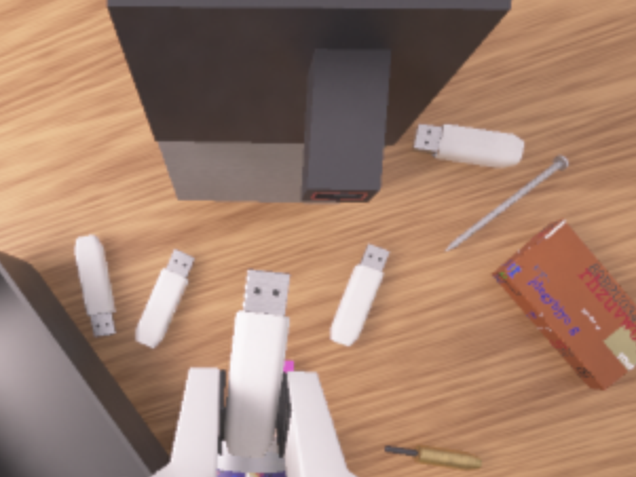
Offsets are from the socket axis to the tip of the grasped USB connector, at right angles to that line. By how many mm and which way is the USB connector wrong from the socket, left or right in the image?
17.7 mm left
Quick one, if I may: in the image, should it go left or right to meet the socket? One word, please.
right
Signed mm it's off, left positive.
17.7 mm
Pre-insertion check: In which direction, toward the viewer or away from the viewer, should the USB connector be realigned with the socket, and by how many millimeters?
Toward the viewer, 5.6 mm
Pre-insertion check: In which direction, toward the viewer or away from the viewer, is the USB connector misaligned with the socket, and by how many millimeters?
Away from the viewer, 5.6 mm
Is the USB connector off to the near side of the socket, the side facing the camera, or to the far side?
far
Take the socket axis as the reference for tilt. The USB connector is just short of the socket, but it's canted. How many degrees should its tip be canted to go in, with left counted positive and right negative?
+5°
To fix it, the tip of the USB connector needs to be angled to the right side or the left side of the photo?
It needs to be angled to the left side.
